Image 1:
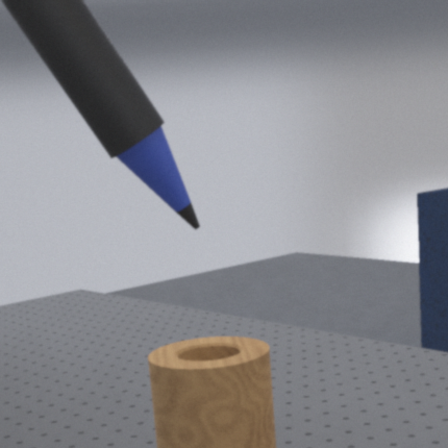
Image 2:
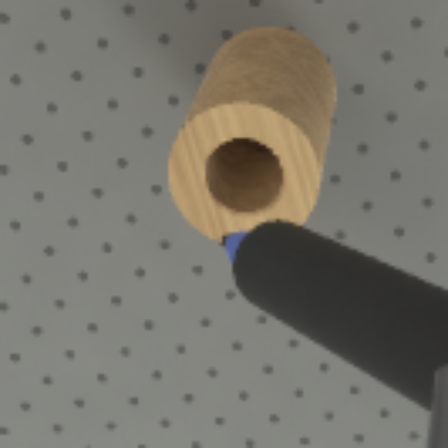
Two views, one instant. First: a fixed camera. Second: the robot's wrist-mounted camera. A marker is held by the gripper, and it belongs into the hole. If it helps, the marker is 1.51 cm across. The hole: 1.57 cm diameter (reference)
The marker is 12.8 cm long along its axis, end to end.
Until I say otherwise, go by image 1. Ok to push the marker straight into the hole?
No. Tilt the marker's rear end 29 degrees right and 6 degrees to the far side, pivoting on its leading end. Then slide it straight in.
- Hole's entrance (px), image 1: (208, 351)
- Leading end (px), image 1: (197, 228)
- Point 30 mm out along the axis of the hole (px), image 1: (198, 231)
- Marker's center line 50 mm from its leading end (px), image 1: (72, 44)
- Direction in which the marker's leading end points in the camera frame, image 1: [0.53, 0.79, 0.31]
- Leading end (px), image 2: (225, 238)
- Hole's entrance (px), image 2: (243, 176)
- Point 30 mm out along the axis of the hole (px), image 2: (224, 236)
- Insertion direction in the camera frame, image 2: [0.04, -0.48, 0.87]
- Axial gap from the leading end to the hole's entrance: 30.8 mm
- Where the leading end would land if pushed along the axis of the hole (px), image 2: (244, 177)
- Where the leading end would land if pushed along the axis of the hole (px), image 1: (208, 351)
